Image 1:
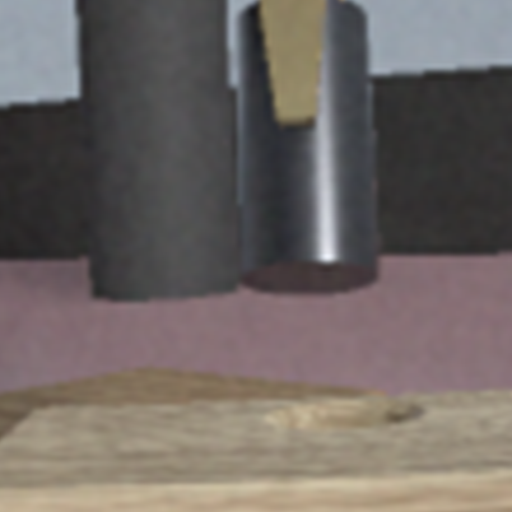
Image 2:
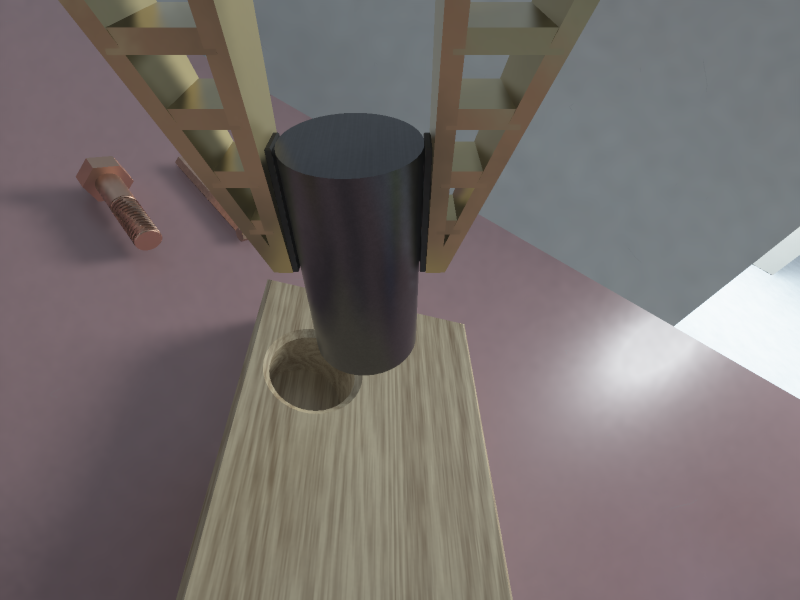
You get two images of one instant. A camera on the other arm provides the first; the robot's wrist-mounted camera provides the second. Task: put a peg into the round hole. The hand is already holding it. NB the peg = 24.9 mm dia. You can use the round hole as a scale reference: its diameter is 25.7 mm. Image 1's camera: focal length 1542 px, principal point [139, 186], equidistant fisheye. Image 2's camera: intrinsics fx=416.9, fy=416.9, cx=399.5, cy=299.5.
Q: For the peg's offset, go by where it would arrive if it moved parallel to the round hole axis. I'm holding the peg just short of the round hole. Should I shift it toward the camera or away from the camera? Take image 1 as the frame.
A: I should shift it away from the camera.

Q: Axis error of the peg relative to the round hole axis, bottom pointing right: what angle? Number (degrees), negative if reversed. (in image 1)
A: -1

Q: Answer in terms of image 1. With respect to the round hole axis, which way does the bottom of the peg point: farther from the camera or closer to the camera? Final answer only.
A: closer

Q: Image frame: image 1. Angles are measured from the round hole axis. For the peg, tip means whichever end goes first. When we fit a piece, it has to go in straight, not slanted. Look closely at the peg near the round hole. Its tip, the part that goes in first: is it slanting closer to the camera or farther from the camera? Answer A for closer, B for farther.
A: A

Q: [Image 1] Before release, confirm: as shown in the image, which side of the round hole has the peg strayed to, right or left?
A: Left

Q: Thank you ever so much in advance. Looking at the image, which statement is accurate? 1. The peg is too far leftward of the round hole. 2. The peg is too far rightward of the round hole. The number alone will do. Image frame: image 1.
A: 1
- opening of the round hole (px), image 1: [345, 414]
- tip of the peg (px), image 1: [309, 279]
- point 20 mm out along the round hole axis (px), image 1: [340, 306]
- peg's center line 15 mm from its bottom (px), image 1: [307, 198]
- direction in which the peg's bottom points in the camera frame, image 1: [0.00, 0.95, -0.31]
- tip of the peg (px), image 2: [366, 334]
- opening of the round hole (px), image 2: [314, 368]
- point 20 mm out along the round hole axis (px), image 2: [330, 326]
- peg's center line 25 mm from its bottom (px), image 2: [360, 257]
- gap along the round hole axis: 26 mm
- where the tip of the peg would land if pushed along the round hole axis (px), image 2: [341, 388]
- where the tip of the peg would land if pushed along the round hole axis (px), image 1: [316, 424]
